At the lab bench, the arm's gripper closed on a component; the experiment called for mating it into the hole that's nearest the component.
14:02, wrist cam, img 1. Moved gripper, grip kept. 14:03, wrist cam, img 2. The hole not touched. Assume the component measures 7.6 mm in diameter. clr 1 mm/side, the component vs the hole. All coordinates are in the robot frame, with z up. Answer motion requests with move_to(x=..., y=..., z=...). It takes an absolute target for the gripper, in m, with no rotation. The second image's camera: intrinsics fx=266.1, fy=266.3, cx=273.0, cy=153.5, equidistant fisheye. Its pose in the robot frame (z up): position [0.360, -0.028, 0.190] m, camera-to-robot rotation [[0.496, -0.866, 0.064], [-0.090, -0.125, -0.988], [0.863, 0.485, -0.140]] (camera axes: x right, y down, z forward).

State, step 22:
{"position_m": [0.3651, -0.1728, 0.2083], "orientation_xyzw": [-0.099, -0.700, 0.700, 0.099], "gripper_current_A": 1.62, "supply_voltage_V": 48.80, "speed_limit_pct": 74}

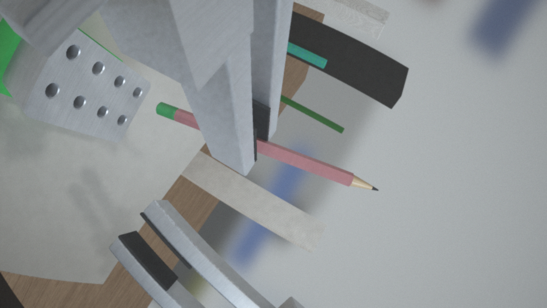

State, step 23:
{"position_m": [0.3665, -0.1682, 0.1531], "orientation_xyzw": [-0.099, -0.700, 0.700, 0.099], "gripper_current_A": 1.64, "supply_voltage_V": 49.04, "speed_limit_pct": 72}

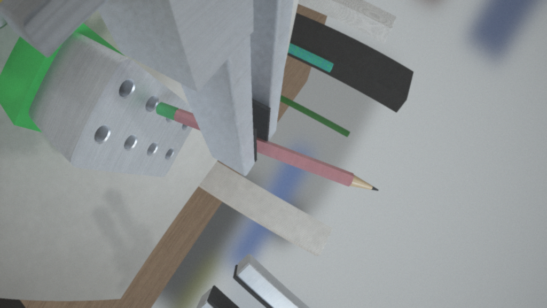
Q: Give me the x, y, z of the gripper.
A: [0.3665, -0.1682, 0.1531]
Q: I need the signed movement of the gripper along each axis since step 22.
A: [0.0014, 0.0046, -0.0552]
